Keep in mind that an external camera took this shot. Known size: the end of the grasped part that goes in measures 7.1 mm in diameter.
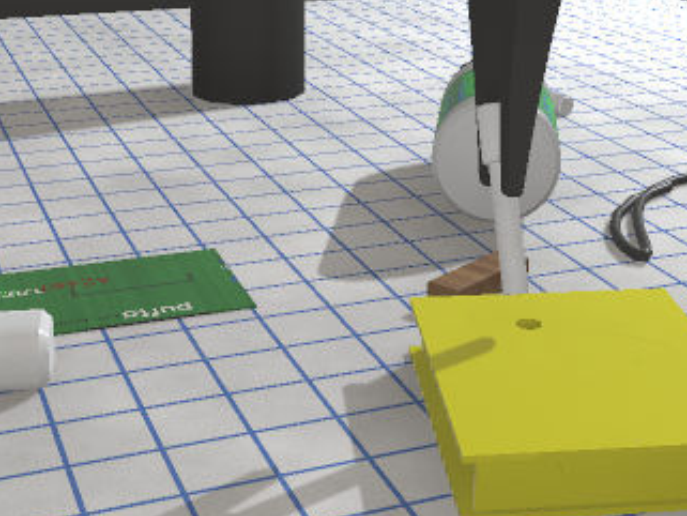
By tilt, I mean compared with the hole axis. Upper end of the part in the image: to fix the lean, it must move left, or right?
right
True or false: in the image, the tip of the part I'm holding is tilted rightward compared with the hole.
True
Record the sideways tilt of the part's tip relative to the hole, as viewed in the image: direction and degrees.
Right, 8.6°
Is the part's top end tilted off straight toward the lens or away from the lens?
Away from the lens, 23.0 degrees.
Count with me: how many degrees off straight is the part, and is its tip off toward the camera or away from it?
23.0 degrees, toward the camera.
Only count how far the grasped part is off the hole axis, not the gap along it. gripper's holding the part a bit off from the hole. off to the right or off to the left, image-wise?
to the left
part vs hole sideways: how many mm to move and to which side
3.7 mm, right
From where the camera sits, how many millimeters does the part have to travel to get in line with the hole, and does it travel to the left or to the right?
3.7 mm, to the right
